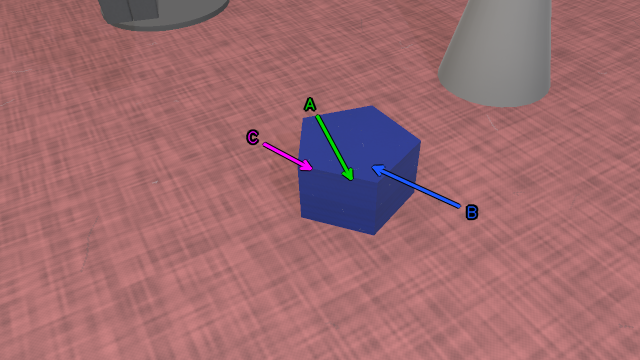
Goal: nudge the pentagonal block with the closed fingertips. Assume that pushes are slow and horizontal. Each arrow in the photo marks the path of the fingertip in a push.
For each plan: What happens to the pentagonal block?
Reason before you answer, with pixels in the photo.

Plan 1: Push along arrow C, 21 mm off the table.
Center of mass: (353, 167)
Path: (264, 144) to (310, 168)
Looking along the push, its line passes 18 mm right of the center of mass.
Pushing on the right turns it counterclockwise.
Answer: It slides, and turns counterclockwise by about 15° (seen from above).
